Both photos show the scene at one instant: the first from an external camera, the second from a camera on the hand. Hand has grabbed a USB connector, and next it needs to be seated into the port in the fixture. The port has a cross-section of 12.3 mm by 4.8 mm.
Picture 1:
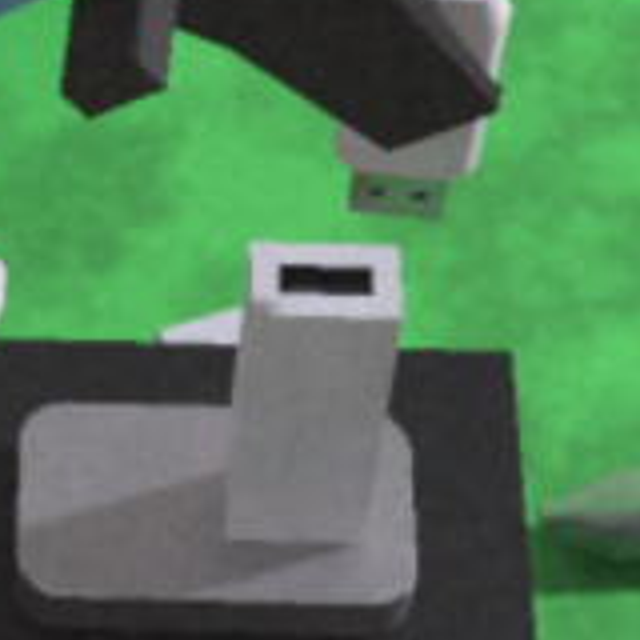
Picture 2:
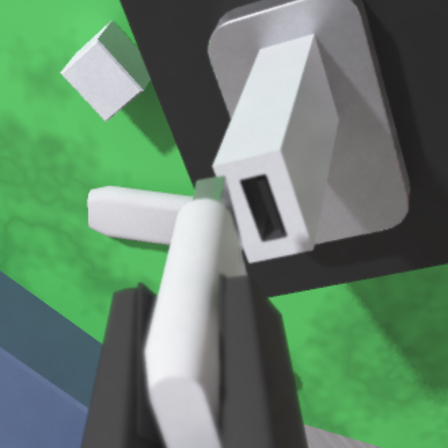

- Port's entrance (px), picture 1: (326, 280)
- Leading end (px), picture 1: (394, 202)
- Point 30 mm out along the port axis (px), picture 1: (348, 132)
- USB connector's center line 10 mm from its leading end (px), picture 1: (402, 159)
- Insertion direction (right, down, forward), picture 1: [0.01, 0.62, 0.79]
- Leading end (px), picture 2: (220, 212)
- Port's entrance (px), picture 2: (263, 208)
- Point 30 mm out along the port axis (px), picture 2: (233, 312)
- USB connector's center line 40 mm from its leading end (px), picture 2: (194, 371)
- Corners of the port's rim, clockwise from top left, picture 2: (238, 179), (266, 173), (288, 237), (261, 242)
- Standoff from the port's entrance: 13.1 mm
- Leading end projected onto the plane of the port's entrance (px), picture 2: (234, 172)
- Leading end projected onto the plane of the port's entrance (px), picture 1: (383, 264)
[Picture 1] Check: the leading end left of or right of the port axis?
Right
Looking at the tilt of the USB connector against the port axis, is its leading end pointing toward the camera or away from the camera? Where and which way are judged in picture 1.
Away
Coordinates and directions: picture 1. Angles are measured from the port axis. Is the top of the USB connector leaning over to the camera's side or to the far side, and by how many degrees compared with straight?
To the camera's side, 6 degrees.
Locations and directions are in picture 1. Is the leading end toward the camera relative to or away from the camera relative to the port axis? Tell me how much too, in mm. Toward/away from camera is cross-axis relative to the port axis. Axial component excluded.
Away, 3.9 mm
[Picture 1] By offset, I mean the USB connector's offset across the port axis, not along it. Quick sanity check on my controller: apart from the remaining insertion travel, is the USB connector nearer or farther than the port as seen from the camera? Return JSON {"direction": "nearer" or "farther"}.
{"direction": "farther"}
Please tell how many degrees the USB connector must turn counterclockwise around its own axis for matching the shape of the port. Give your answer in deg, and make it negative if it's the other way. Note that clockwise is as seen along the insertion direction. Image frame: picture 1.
6
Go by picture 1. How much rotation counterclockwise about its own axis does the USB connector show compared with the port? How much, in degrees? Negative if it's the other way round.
-6
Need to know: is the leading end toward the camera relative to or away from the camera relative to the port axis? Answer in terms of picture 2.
Toward
